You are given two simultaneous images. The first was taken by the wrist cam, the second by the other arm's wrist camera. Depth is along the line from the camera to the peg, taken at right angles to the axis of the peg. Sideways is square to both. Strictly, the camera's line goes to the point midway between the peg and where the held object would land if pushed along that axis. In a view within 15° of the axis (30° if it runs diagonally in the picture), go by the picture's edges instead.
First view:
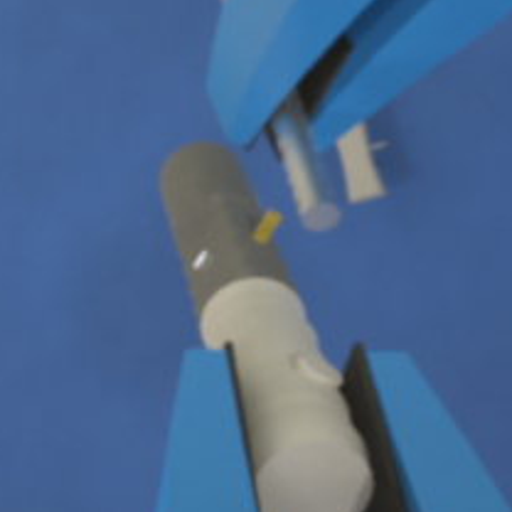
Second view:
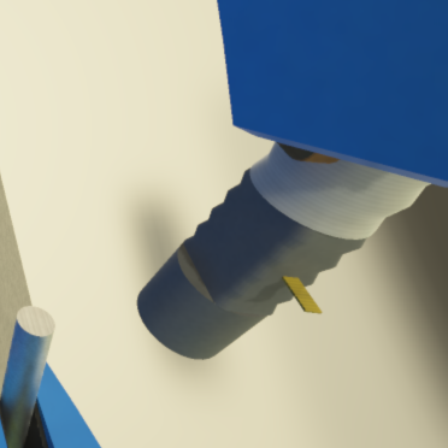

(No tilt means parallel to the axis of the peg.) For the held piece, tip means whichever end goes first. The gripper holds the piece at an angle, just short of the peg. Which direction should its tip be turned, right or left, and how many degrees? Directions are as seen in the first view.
Right, 6 degrees

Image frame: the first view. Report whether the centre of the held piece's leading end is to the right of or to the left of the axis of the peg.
Left

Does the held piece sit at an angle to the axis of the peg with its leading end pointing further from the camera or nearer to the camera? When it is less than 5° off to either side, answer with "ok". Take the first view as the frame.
Further

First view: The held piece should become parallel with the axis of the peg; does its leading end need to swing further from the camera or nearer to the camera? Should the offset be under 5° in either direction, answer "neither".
Nearer

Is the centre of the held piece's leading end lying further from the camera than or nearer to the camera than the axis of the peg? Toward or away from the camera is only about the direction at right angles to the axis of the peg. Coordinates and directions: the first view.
Nearer

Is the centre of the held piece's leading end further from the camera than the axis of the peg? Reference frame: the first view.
No
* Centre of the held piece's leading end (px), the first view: (201, 177)
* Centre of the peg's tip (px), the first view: (320, 217)
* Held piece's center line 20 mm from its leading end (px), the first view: (239, 284)
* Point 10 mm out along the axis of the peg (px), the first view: (342, 282)
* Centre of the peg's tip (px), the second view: (35, 320)
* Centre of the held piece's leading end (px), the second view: (177, 320)
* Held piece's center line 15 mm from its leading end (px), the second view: (243, 257)
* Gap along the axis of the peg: 1 mm
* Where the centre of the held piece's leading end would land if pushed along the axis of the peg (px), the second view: (174, 327)
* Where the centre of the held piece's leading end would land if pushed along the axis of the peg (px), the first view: (199, 169)

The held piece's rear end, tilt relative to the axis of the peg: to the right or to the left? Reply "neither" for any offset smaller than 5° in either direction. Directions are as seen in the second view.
Right

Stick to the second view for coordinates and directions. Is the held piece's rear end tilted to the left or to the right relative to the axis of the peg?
Right

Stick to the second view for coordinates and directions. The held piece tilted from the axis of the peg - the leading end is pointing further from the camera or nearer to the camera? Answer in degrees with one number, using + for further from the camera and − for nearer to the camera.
9

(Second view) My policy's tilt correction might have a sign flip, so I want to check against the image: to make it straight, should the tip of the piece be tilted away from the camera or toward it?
The tip should be tilted toward the camera.
